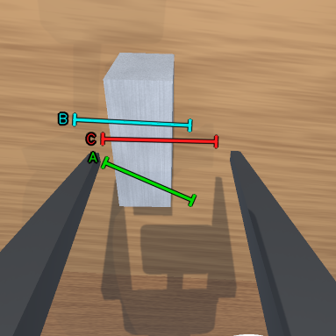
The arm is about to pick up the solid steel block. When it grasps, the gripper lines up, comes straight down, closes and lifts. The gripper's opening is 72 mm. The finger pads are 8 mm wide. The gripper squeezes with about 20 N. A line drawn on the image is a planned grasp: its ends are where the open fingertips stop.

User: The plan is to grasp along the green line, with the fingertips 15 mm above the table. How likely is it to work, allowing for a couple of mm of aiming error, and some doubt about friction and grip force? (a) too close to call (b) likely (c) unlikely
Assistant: c
